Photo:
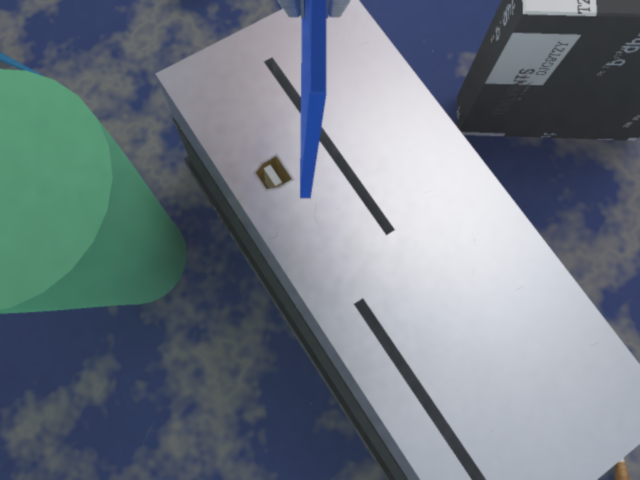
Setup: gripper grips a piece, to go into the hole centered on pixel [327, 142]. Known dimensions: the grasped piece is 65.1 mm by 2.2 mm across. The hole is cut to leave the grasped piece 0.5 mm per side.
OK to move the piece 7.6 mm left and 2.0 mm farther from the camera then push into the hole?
No. That move goes the wrong way. Roll the piece 33° counterclockwise, as seen from its back end. Shift the piece 7.6 mm right and 2.0 mm farther from the camera. Then push it straight in.
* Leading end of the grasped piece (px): (306, 55)
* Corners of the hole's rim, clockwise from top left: (263, 61), (272, 56), (395, 229), (386, 235)
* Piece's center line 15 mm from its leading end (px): (309, 8)
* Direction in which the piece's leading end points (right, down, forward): [-0.07, 0.25, 0.97]
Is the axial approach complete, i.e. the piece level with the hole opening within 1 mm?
No
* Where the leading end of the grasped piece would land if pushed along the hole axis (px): (300, 145)
